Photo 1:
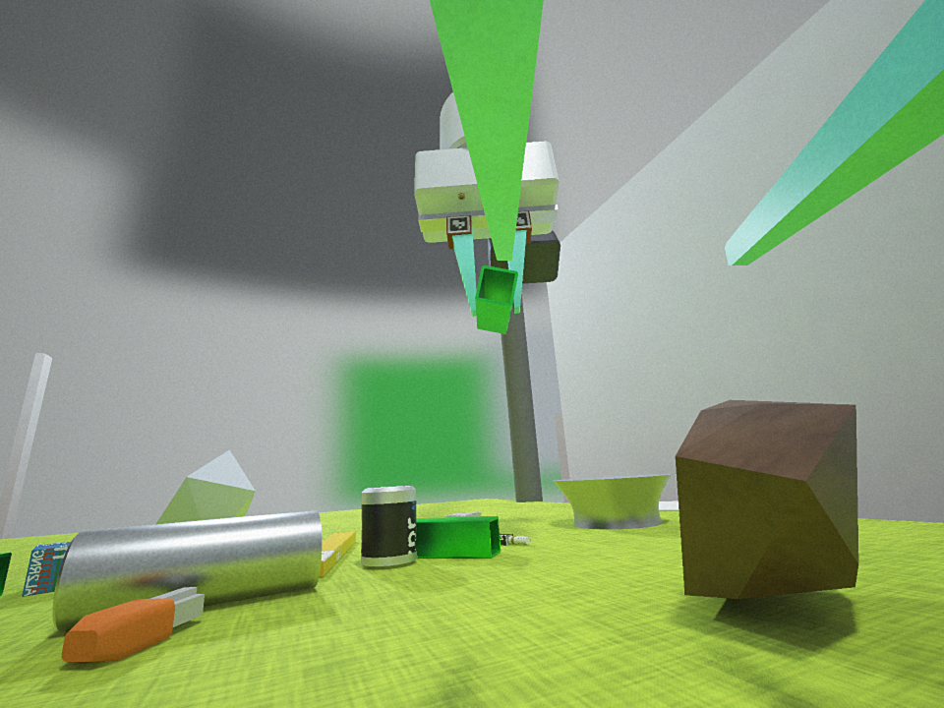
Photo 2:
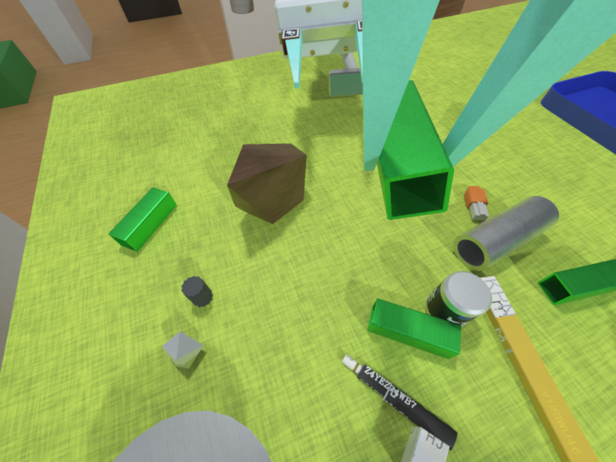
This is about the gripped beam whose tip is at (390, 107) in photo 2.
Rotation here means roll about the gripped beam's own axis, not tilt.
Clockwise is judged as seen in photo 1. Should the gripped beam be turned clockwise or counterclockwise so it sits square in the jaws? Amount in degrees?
15° counterclockwise
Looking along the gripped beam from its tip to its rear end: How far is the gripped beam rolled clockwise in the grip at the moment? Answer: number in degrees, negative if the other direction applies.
15
